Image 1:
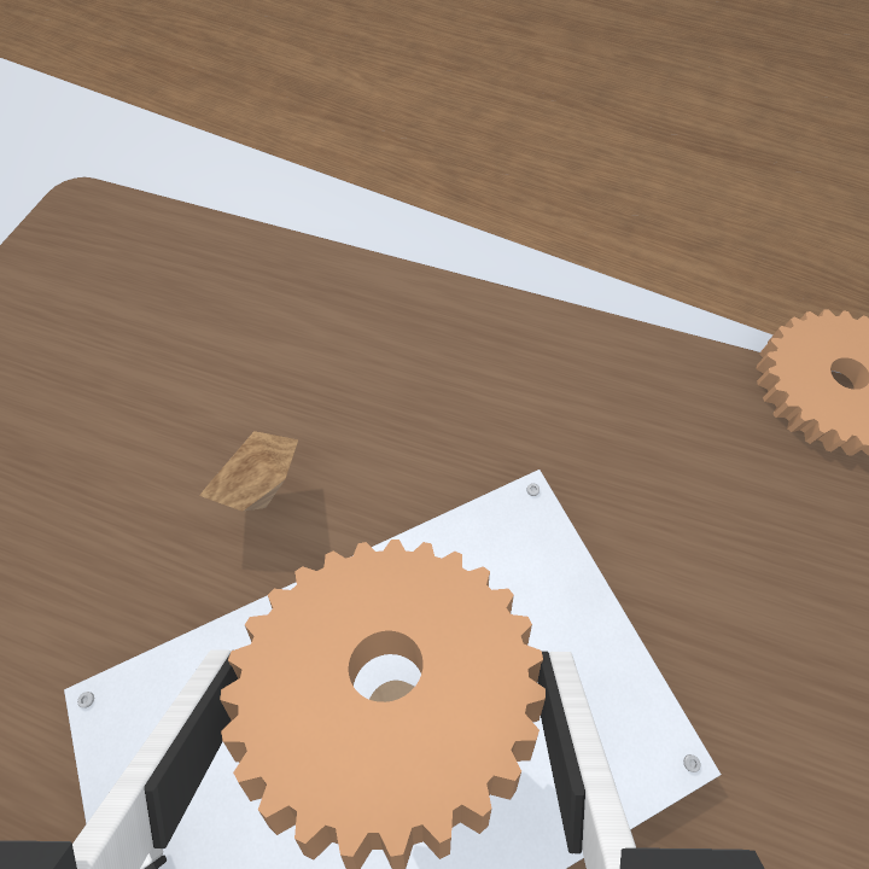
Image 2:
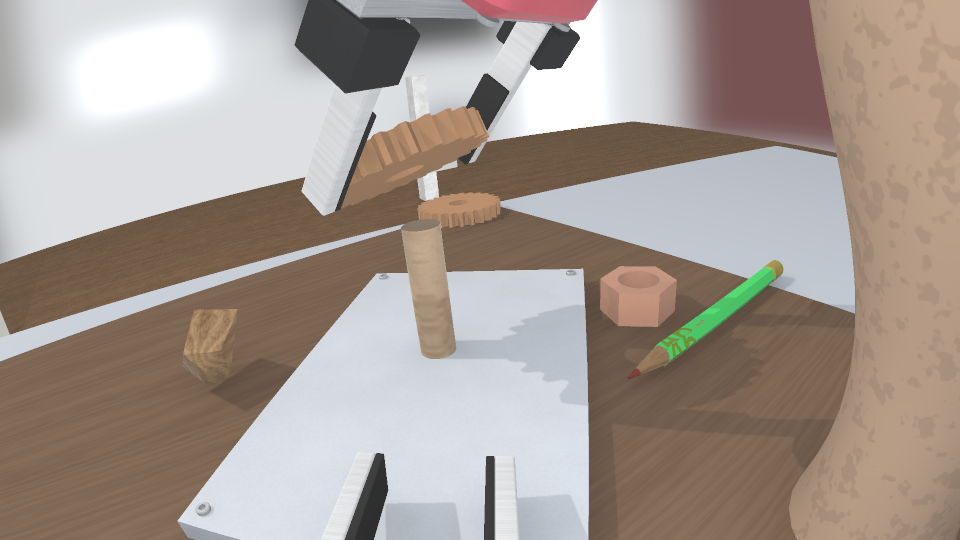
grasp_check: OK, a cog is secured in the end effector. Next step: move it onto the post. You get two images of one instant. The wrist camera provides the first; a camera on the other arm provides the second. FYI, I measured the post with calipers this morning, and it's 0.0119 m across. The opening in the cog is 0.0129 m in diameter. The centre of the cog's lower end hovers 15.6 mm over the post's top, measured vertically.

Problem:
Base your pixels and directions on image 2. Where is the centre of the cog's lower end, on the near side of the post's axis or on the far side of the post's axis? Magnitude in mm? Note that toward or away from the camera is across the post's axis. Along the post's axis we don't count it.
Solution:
3 mm to the far side
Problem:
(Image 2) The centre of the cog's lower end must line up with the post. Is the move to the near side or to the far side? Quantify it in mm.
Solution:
3 mm to the near side
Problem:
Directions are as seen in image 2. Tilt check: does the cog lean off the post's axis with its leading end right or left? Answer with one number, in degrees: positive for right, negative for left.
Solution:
+16
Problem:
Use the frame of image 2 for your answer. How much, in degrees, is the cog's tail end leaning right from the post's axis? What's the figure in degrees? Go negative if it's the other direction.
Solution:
-16
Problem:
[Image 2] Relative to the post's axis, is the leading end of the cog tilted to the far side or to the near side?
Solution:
Near side
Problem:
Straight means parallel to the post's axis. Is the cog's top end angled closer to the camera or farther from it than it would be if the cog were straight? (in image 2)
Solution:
It's angled farther from the camera.
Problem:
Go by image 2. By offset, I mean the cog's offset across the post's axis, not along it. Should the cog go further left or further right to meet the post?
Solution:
right
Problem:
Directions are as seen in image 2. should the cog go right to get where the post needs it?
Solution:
yes
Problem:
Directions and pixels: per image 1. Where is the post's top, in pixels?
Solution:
(395, 711)
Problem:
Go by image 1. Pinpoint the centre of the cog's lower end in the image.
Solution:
(388, 687)
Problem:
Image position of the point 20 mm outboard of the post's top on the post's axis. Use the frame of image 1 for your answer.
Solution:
(383, 712)
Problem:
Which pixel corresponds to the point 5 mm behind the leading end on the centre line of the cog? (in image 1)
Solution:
(387, 674)
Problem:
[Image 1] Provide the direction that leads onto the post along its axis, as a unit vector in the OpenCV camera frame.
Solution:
[0.02, 0.43, 0.90]
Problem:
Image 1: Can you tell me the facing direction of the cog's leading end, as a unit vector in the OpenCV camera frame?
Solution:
[-0.01, 0.76, 0.65]
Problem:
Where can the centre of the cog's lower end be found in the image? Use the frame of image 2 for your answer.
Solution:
(404, 173)
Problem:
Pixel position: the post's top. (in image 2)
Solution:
(420, 225)
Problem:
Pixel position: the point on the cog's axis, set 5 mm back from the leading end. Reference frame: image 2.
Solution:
(397, 158)
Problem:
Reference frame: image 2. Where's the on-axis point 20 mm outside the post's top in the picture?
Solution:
(411, 159)
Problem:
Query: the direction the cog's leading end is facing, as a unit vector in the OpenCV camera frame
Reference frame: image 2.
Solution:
[0.40, 0.91, 0.10]
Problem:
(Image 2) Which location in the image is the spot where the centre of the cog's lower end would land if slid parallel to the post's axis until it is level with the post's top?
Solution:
(411, 223)
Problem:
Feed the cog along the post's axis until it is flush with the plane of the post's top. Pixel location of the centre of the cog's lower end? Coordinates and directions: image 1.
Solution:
(396, 689)
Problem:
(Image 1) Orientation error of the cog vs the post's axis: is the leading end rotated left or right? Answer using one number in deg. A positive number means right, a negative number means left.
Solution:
-2
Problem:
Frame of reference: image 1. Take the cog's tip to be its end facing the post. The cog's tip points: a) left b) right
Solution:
a
